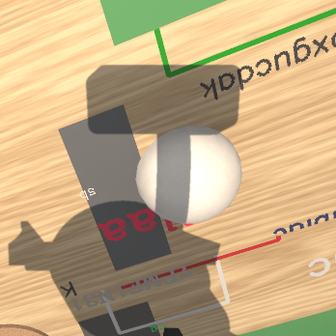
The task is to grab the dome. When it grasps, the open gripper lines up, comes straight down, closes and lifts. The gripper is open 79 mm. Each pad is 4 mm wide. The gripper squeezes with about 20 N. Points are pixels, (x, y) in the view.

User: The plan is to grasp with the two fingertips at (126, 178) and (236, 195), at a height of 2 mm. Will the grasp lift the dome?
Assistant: Yes
